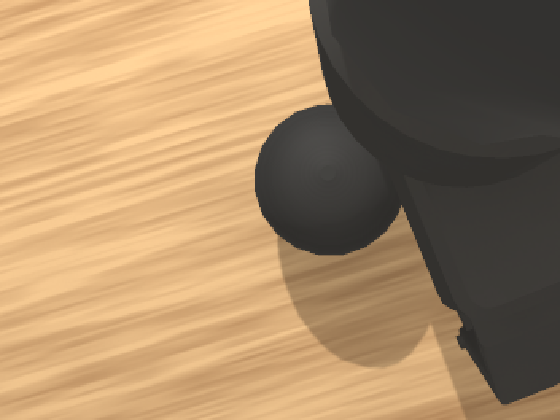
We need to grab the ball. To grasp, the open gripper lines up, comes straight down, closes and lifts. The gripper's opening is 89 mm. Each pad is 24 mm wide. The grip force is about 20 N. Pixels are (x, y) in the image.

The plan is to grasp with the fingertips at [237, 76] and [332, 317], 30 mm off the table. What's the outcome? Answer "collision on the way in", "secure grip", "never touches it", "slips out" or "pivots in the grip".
secure grip
